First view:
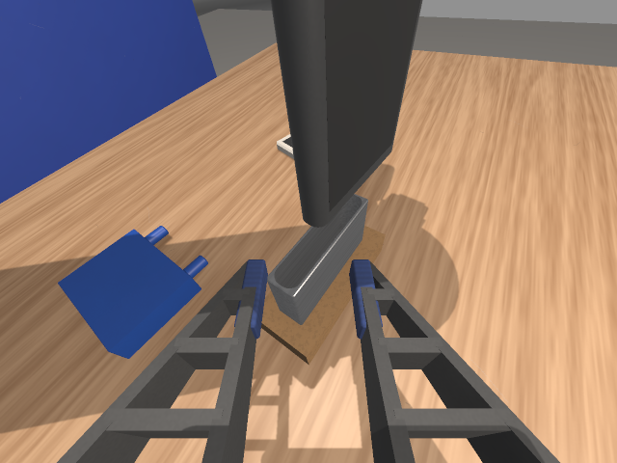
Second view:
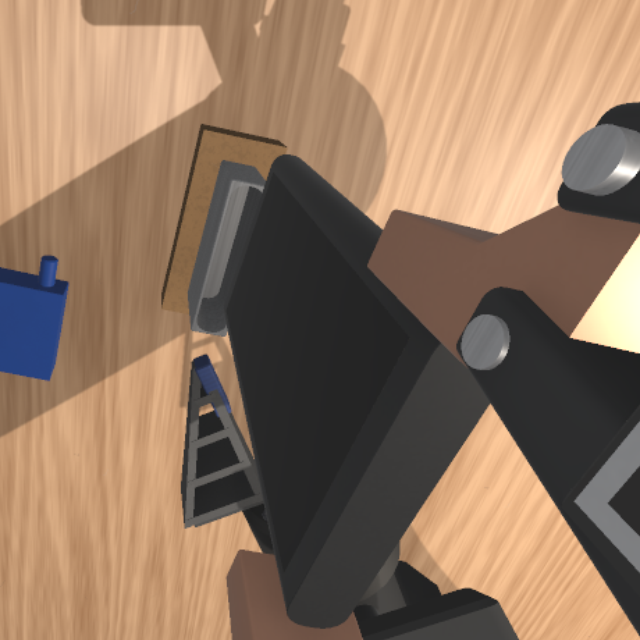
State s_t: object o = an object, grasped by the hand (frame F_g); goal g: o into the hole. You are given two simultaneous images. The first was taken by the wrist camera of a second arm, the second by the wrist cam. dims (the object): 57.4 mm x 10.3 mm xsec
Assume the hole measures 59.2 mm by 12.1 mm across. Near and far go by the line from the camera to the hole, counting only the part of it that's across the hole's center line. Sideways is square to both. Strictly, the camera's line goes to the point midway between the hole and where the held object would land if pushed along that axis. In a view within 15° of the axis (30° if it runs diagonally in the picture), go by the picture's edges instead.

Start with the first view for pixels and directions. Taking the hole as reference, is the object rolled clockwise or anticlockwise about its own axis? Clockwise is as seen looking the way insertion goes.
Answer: clockwise
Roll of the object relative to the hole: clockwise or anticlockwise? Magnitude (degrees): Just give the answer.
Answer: clockwise, 1.9 degrees
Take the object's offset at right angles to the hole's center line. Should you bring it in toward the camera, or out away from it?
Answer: In toward the camera
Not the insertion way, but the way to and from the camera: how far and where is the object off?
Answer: 12.4 mm too far from the camera
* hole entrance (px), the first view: (322, 234)
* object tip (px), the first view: (351, 179)
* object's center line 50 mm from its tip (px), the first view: (362, 26)
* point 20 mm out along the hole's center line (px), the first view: (320, 202)
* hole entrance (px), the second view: (228, 264)
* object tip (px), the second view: (261, 243)
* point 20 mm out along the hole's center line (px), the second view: (235, 287)
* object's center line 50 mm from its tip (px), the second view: (297, 319)
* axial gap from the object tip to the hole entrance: 20.8 mm
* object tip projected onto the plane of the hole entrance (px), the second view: (251, 223)
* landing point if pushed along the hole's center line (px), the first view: (349, 214)
